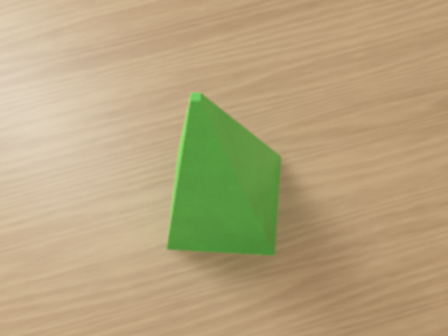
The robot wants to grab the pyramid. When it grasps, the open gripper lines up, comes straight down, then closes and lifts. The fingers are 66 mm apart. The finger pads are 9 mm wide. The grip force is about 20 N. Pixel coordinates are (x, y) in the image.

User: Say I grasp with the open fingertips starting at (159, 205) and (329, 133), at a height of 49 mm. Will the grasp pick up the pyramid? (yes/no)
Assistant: no
